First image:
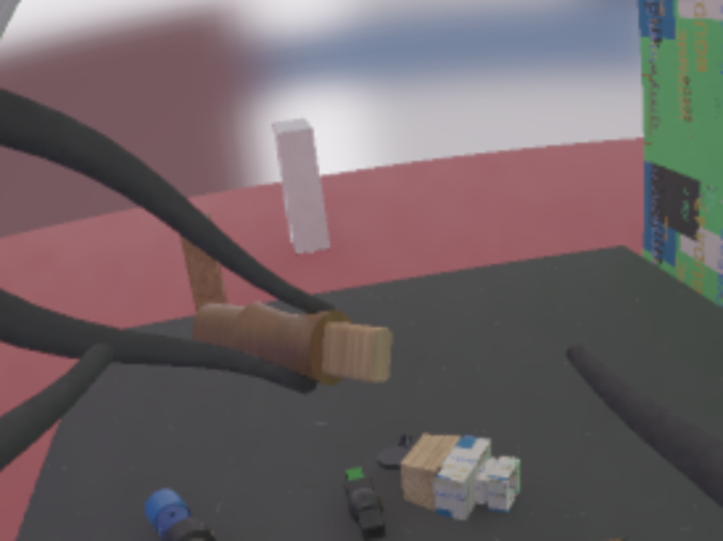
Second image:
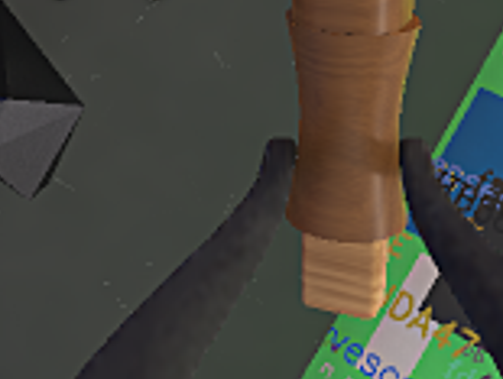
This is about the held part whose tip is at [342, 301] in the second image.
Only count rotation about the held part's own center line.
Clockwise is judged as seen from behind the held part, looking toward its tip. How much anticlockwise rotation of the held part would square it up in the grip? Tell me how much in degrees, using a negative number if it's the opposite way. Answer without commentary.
+19.9
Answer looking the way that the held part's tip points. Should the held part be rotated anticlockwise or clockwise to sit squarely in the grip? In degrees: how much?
anticlockwise, 19.9°
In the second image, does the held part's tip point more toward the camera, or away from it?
away
